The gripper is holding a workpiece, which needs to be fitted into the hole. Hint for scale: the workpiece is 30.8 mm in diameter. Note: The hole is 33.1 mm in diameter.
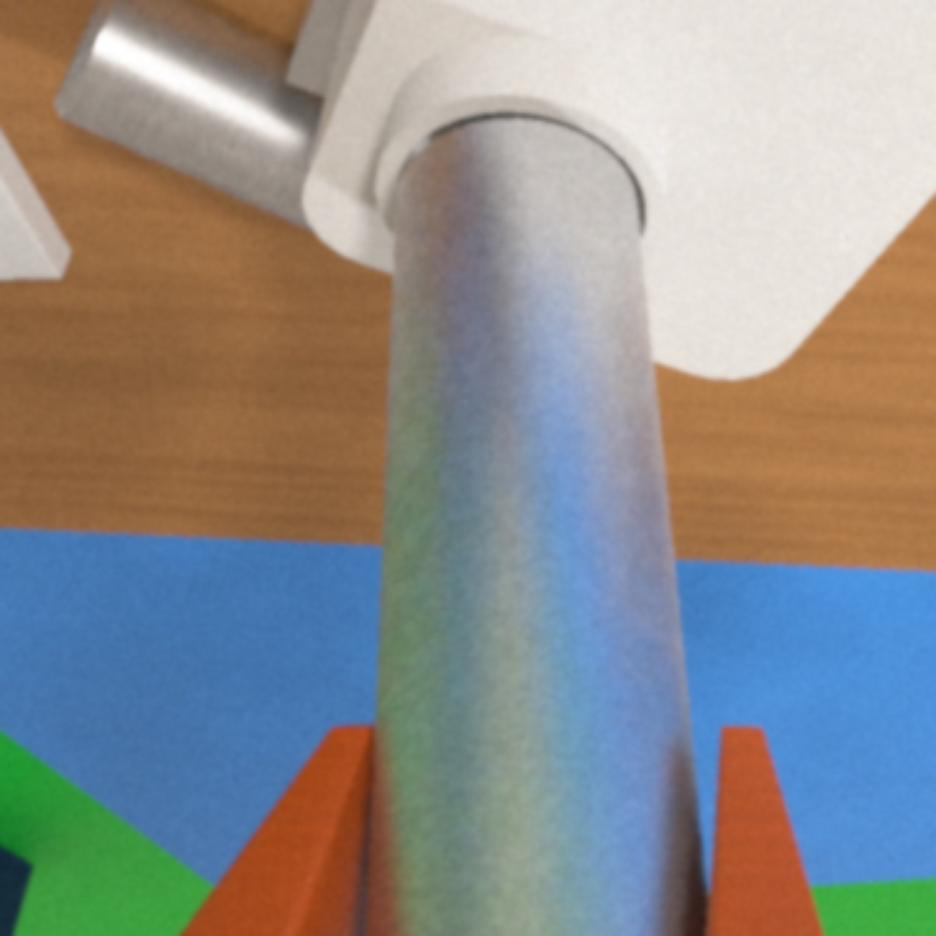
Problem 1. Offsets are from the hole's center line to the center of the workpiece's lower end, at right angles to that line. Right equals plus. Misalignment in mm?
-1 mm

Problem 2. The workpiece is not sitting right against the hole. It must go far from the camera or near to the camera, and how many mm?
Far from the camera, by 4 mm.

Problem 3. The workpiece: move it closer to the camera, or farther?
Farther

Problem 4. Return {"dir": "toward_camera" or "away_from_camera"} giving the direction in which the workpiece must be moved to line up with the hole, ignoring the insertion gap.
{"dir": "away_from_camera"}

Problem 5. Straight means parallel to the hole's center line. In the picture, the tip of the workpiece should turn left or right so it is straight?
right
